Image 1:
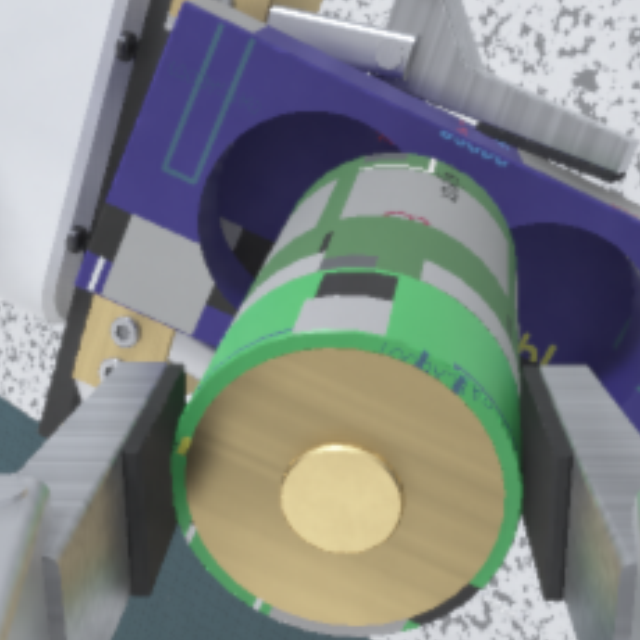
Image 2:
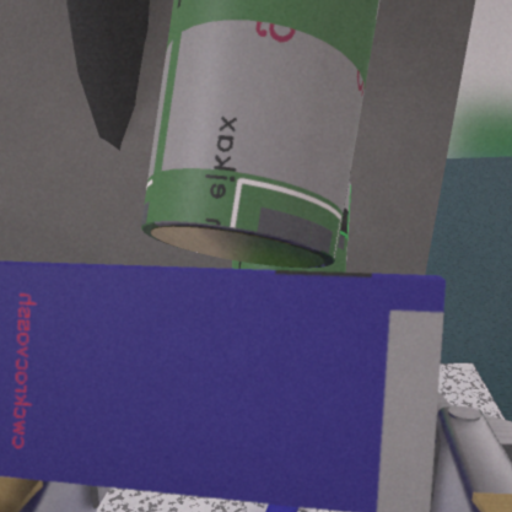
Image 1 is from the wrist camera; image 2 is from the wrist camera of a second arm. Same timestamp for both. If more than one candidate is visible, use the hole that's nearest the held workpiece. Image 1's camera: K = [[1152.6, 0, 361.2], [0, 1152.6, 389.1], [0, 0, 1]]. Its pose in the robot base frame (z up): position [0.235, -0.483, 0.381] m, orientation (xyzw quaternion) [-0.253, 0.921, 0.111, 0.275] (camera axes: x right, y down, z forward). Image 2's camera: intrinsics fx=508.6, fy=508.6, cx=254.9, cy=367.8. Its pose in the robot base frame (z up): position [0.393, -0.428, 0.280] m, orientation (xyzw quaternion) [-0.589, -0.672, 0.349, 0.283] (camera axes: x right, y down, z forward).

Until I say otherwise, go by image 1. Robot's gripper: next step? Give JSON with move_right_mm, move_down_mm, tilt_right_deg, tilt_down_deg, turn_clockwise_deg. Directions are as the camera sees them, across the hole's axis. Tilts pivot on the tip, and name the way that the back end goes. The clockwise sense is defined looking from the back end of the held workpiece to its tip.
{"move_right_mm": -12.4, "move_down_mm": -3.0, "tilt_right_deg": 4, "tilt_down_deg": -5, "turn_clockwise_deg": 0}
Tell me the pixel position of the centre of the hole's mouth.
(313,230)
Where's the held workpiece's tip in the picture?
(397,268)
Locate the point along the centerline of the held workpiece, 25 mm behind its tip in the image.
(380,340)
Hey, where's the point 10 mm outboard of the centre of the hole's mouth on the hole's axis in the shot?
(308,246)
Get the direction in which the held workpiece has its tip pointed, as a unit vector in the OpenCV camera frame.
[0.11, -0.44, 0.89]
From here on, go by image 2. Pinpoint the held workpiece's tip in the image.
(238,249)
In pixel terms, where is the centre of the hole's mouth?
(235,302)
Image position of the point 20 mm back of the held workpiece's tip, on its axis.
(257,130)
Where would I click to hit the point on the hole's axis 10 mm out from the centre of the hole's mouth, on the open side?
(239,233)
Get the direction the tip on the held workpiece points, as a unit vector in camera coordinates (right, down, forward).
[-0.16, 0.98, 0.07]
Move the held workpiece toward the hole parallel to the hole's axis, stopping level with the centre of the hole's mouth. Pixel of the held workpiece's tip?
(235,309)
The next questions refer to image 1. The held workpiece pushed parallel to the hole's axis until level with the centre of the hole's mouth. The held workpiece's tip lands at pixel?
(398,250)
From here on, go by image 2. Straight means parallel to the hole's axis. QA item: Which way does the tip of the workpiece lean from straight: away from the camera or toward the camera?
The tip leans 3° away from the camera.
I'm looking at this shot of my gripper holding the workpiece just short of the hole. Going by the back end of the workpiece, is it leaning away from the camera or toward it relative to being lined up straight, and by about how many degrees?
Toward the camera, 3°
